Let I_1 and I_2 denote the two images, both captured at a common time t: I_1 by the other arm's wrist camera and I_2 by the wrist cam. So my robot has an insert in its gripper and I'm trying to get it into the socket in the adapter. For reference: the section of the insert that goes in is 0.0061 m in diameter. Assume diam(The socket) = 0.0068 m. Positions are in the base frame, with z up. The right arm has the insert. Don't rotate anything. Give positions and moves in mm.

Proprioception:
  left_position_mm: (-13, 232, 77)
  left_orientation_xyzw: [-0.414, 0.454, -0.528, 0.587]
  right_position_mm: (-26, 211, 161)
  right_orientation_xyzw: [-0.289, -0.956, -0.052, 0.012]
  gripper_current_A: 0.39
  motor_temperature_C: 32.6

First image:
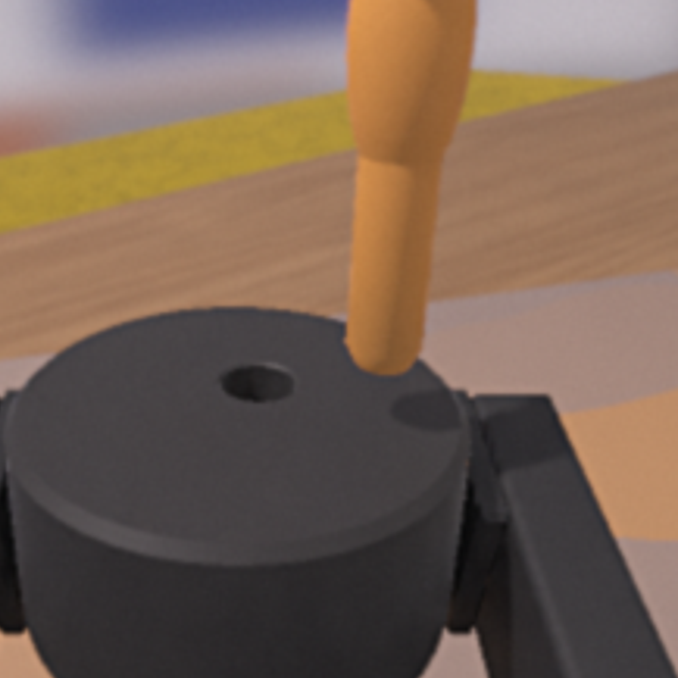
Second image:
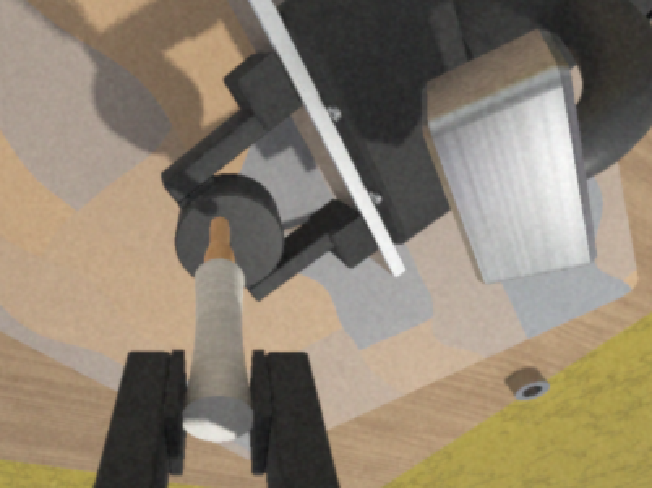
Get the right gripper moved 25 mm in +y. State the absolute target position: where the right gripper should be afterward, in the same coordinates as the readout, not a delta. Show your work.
Now at (-26, 211, 161)
Move by (0, 25, 0)
x: -26 + 0 = -26
y: 211 + 25 = 236
z: 161 + 0 = 161
Answer: (-26, 236, 161)
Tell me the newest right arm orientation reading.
[-0.289, -0.956, -0.052, 0.012]
